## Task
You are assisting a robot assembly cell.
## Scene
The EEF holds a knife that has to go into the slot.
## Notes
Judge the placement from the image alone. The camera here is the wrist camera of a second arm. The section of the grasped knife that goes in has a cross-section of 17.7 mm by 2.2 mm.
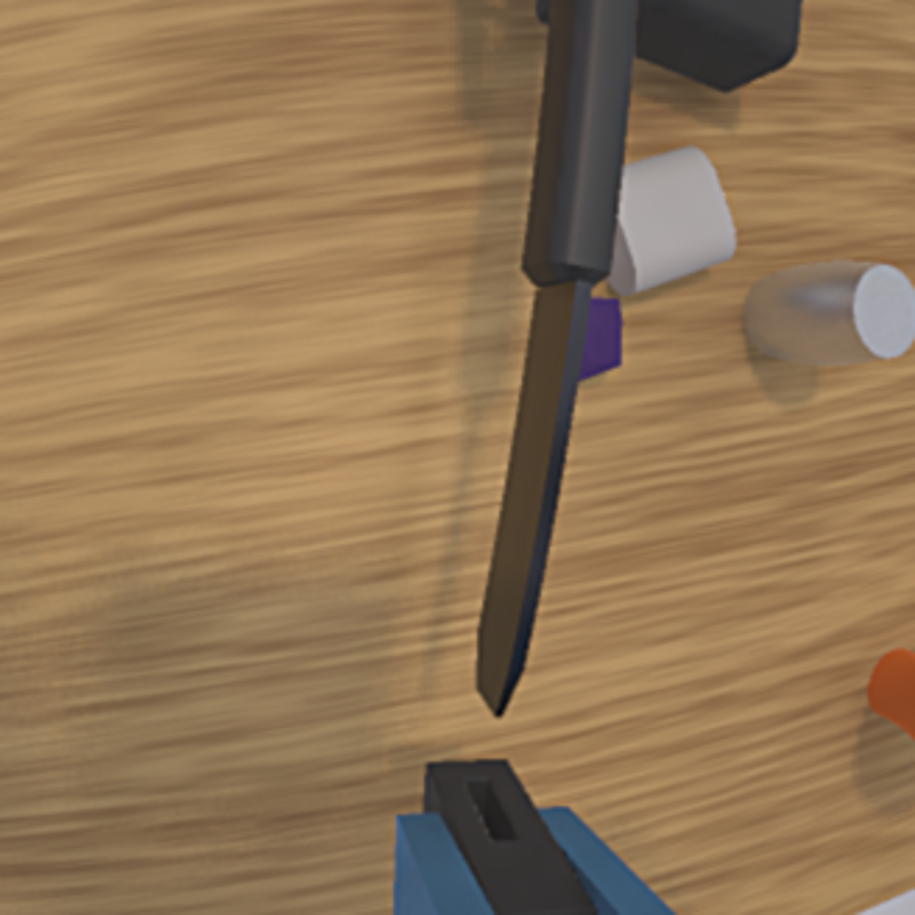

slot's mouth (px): x=490, y=806
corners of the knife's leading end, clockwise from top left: x=475, y=688, x=482, y=688, x=502, y=718, x=494, y=717
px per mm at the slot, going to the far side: 3.1
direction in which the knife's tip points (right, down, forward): [-0.14, 0.98, 0.15]
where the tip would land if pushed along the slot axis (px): x=480, y=800

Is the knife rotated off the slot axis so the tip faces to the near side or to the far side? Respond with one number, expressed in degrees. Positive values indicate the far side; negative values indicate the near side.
-2

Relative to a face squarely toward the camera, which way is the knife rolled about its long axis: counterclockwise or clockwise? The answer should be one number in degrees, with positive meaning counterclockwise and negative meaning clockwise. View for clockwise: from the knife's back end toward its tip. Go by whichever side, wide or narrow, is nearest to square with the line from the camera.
18
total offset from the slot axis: 2.5 mm
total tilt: 8 degrees
